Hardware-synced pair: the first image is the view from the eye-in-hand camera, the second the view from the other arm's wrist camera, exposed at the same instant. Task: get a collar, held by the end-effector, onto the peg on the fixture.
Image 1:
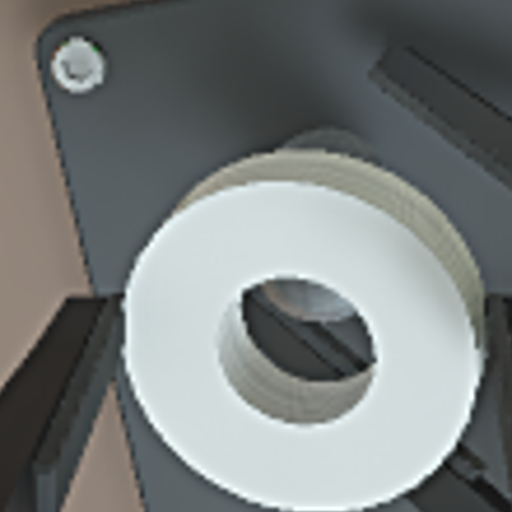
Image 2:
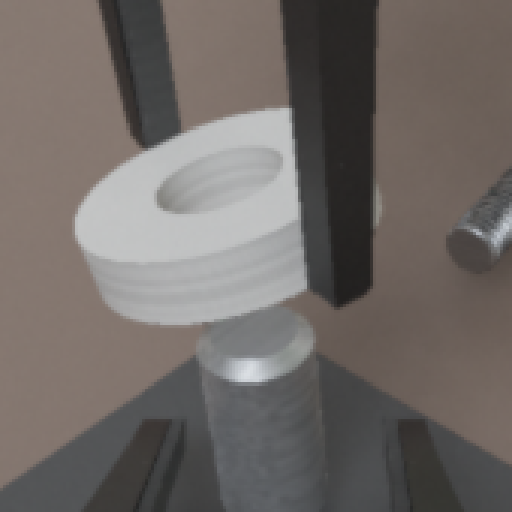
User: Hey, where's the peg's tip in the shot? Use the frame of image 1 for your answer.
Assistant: [320, 263]
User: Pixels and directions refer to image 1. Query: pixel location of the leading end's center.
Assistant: [315, 312]
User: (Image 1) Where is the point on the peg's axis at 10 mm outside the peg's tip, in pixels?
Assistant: [317, 295]
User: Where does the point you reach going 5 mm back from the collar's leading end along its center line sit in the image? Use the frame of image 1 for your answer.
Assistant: [304, 335]
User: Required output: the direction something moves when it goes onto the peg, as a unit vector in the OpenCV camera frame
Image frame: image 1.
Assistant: [0.00, -0.18, 0.98]
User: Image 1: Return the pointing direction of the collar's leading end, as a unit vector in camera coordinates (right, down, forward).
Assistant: [0.20, -0.27, 0.94]
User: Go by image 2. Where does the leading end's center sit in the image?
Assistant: [240, 239]
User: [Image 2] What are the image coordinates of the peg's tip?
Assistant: [254, 330]
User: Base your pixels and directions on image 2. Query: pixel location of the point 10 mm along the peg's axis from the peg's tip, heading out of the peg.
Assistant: [245, 266]
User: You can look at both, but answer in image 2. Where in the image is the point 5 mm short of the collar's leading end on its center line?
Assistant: [227, 203]
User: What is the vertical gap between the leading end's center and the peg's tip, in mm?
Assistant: 14.2 mm
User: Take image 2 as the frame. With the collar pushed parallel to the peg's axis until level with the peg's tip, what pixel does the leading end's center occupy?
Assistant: [252, 331]
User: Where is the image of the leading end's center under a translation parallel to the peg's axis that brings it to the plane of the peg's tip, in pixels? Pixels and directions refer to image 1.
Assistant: [320, 264]
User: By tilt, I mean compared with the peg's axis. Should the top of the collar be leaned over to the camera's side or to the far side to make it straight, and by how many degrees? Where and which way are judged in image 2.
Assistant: To the camera's side, 7 degrees.
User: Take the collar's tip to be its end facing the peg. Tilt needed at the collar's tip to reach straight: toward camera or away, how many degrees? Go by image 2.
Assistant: Away, 7°
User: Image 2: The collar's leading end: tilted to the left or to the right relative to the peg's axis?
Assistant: Right
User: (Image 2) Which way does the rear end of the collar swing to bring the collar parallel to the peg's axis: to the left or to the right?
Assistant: Right
